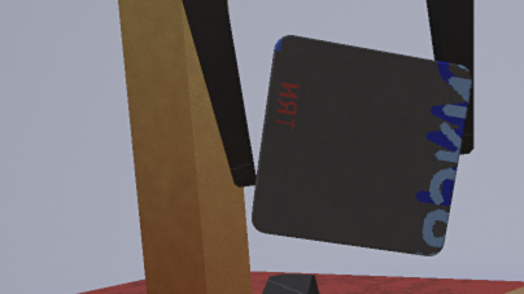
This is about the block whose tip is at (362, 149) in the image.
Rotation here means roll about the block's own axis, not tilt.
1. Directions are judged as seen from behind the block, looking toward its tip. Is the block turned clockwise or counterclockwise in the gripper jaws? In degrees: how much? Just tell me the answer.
Counterclockwise, 17°

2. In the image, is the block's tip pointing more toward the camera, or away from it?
Toward

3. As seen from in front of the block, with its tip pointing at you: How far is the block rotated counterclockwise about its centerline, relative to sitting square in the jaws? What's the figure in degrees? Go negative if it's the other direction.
-17

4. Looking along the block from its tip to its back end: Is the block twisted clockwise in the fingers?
Yes
